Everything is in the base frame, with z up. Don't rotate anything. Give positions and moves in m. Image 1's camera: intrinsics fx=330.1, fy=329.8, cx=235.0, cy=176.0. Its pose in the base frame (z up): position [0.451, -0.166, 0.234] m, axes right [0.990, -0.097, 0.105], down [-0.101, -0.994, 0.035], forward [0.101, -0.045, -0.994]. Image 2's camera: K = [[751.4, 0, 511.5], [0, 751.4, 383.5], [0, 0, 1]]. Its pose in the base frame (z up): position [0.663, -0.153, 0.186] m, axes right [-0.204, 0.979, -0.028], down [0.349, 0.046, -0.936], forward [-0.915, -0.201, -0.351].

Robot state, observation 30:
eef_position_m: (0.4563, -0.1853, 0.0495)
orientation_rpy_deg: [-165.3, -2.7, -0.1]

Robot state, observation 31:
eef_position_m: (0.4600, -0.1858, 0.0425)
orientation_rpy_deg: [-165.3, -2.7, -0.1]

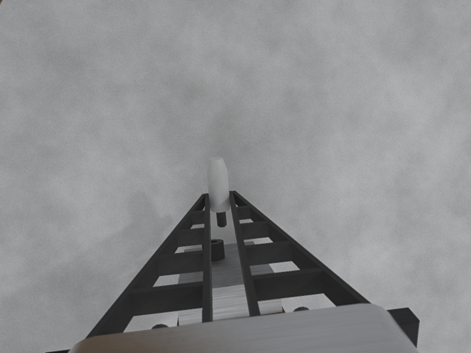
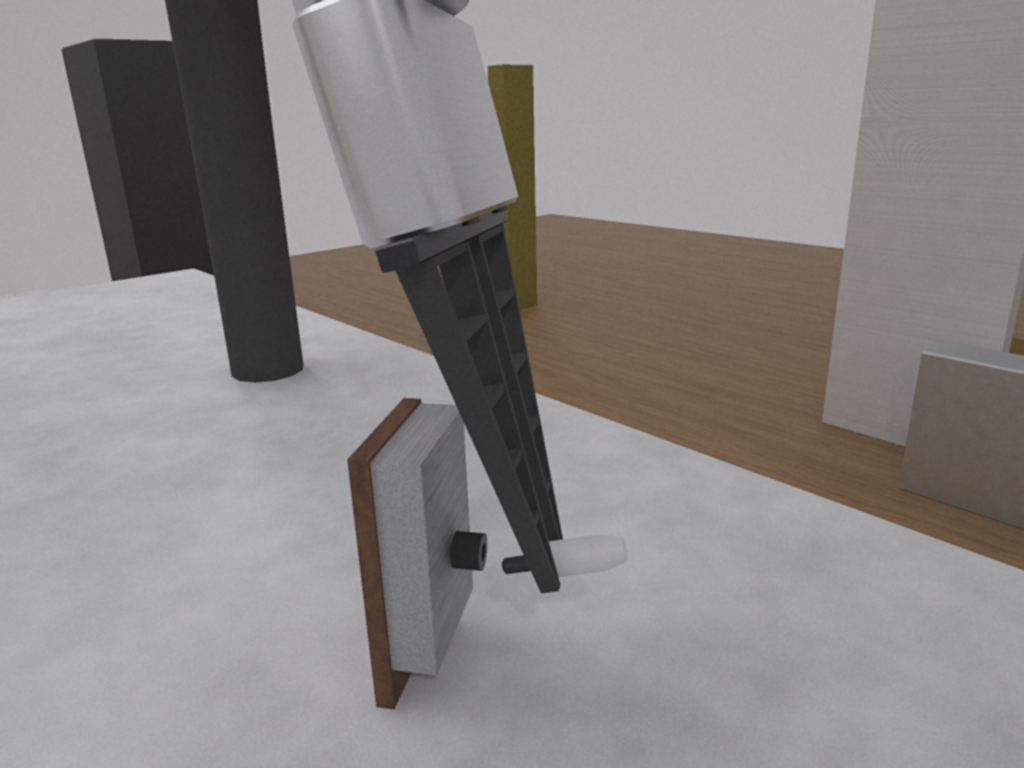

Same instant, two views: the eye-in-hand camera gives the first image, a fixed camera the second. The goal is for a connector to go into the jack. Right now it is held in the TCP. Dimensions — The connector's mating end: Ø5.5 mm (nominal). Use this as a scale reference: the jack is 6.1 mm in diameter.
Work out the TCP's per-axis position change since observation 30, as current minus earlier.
(0.0037, -0.0005, -0.0070)
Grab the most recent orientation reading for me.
[-165.3, -2.7, -0.1]
